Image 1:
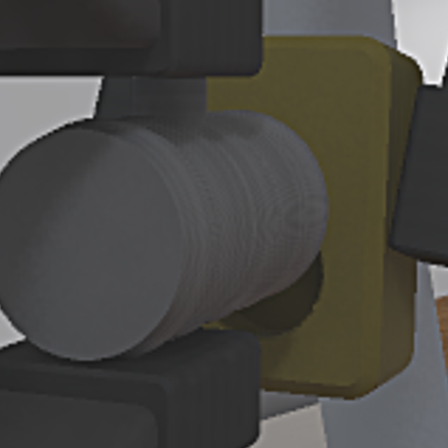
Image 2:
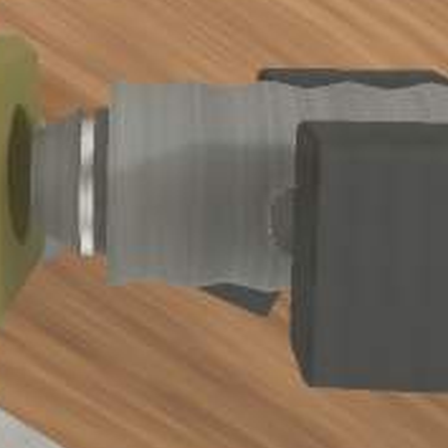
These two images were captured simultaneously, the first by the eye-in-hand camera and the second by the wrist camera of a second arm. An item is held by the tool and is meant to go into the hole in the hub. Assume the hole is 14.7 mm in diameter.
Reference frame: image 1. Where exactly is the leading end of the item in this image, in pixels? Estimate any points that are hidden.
(263, 198)
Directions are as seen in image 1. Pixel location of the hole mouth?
(259, 272)
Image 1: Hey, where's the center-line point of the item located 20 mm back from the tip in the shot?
(189, 216)
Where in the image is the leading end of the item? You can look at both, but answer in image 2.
(35, 179)
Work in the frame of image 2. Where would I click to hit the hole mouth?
(22, 172)
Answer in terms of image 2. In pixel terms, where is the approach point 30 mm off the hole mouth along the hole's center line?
(310, 172)
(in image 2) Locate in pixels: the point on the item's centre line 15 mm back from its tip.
(187, 183)
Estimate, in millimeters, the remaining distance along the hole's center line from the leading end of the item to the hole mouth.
3.0 mm
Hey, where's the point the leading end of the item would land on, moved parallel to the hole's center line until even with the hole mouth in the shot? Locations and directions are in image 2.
(5, 179)
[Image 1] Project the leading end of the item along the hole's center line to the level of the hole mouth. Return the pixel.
(271, 198)
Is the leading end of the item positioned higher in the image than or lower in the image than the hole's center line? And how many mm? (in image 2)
Lower, 0.7 mm
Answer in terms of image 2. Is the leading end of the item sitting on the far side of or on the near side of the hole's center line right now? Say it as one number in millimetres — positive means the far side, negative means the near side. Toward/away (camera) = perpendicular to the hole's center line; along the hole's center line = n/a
-8.6
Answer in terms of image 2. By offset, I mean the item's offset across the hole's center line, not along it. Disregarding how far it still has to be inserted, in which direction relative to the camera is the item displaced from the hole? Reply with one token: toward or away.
toward
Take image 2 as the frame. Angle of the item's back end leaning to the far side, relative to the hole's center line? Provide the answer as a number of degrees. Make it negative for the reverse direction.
5.2
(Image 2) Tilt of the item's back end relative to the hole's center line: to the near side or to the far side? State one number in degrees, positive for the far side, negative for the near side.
5.2
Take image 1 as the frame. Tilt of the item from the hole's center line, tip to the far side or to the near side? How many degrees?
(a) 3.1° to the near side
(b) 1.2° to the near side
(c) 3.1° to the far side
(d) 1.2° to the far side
a
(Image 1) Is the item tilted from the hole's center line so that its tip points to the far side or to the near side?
Near side
